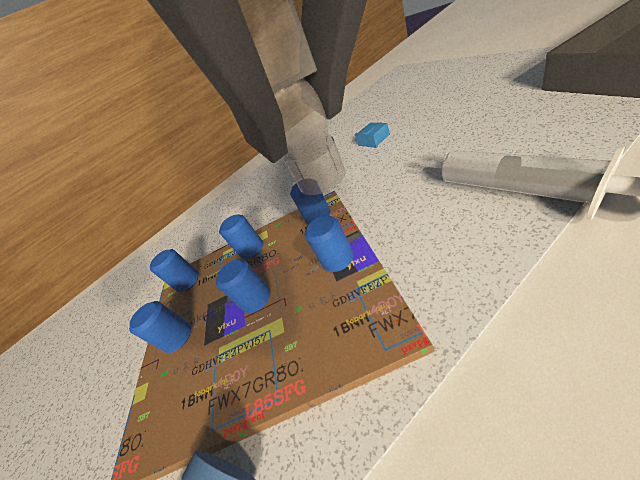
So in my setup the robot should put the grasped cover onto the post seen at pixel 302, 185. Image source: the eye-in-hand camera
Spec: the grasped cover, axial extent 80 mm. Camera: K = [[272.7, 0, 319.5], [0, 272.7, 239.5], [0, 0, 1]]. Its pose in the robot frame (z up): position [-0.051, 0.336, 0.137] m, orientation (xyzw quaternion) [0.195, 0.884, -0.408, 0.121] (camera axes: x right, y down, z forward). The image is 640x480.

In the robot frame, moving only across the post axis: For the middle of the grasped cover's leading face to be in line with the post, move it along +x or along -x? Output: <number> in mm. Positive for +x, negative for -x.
12

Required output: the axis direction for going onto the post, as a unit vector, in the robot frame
[0.00, 0.00, -1.00]
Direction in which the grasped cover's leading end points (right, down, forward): [0.37, 0.65, 0.67]
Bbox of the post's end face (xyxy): [291, 178, 312, 193]

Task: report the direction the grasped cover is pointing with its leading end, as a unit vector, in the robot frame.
[0.00, -0.04, -1.00]
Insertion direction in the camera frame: [0.37, 0.67, 0.64]
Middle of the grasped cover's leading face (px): [322, 179]
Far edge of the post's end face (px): [300, 180]
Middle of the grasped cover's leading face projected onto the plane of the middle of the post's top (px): [326, 189]
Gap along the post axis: 7 mm

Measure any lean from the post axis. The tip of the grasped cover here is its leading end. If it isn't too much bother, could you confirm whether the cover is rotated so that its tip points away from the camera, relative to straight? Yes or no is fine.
Yes

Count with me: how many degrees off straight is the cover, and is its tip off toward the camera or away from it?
2.1 degrees, away from the camera.

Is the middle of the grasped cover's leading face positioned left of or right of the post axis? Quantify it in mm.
12 mm right

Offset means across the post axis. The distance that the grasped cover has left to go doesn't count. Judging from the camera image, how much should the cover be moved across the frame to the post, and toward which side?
12 mm toward the left

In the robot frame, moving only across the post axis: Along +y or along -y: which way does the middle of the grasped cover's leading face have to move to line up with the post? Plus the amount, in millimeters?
17 mm -y

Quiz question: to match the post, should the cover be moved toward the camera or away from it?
Away from it

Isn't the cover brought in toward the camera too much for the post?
Yes
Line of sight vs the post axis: 62.0°
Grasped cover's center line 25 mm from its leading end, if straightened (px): [302, 136]
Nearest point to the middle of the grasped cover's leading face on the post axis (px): [297, 176]
